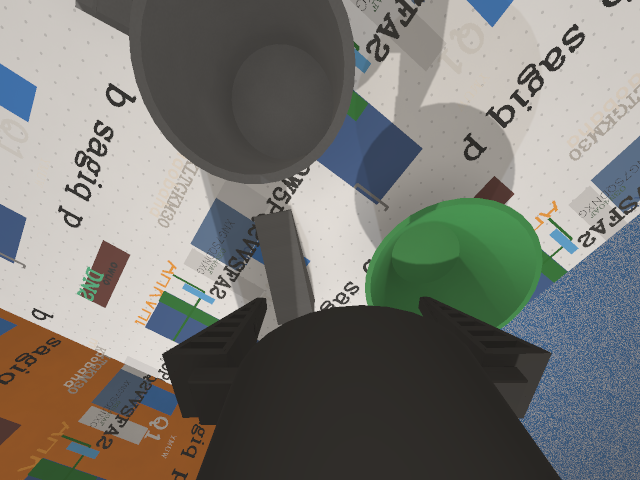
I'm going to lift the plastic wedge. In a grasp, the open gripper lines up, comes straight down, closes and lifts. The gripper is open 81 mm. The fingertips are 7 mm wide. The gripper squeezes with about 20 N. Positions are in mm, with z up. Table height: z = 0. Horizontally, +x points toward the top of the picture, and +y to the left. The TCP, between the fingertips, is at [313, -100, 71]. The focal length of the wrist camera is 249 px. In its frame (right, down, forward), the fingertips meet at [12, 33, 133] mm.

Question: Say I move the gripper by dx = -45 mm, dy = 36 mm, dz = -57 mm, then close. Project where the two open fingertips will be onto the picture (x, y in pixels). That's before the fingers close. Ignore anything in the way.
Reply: [241, 306] and [341, 306]

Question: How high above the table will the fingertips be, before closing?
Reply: 14 mm

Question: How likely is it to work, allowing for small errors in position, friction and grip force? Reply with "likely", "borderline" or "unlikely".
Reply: likely

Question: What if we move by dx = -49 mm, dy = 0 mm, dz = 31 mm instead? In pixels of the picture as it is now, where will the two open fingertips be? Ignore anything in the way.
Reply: [261, 424] and [426, 424]

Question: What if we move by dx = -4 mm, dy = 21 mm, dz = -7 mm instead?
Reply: [233, 301] and [376, 300]
